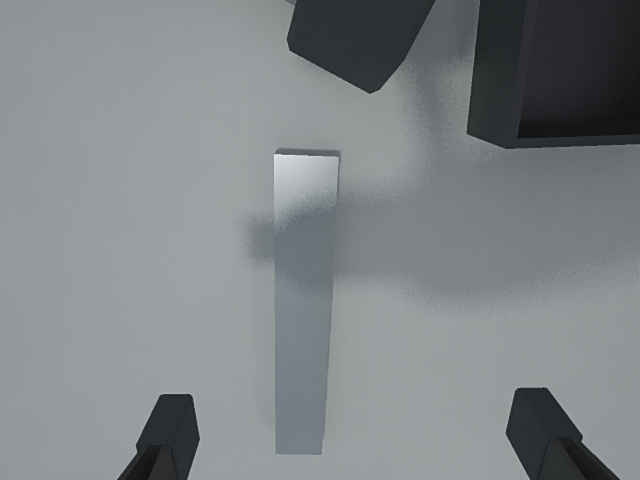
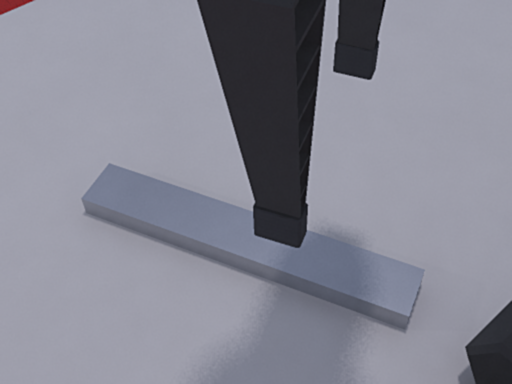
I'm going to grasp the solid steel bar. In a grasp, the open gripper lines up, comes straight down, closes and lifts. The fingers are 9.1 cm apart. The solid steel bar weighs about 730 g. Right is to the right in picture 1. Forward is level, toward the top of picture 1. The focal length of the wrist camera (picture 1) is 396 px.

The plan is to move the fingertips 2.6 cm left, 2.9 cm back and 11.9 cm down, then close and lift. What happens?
It's held firmly, and lifts cleanly.

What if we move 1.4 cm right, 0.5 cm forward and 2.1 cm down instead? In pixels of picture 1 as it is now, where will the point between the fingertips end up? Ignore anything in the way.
(390, 353)
